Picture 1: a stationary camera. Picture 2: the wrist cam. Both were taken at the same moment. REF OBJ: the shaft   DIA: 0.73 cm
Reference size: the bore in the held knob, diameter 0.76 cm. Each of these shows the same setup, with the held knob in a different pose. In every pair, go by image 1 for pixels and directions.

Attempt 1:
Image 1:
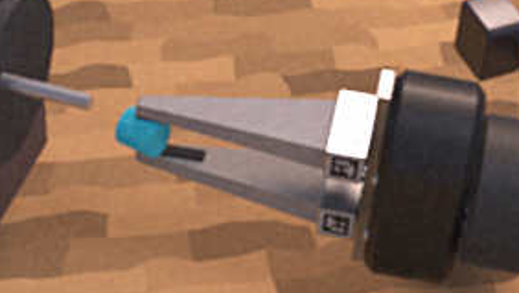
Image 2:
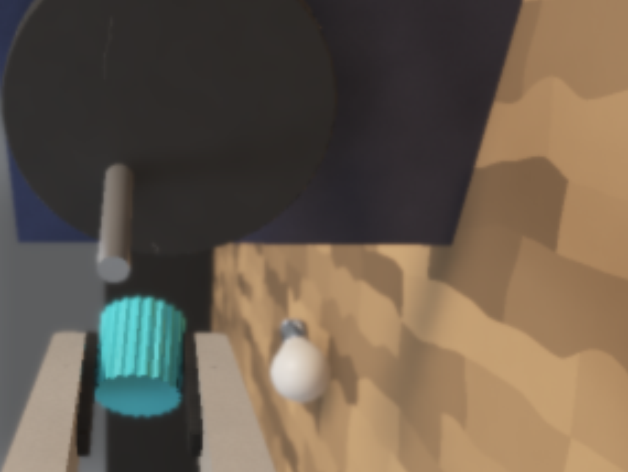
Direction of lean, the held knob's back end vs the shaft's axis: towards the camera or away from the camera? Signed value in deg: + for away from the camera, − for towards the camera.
-13.8

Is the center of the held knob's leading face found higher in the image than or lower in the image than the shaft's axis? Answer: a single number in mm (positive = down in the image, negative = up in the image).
5
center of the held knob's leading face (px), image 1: [126, 124]
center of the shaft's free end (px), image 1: [90, 103]

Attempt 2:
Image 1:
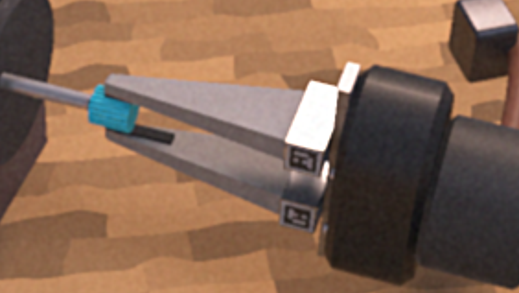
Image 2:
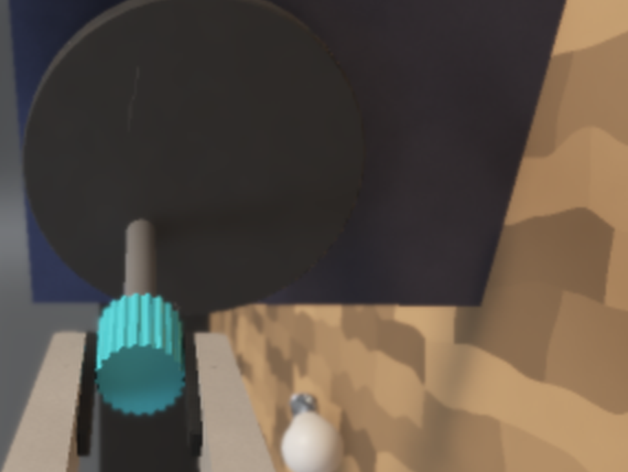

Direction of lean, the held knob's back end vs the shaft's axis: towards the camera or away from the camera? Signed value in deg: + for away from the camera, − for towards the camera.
0.0

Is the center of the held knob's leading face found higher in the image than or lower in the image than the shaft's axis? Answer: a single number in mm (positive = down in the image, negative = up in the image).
0
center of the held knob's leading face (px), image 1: [94, 104]
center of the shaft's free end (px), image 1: [90, 103]
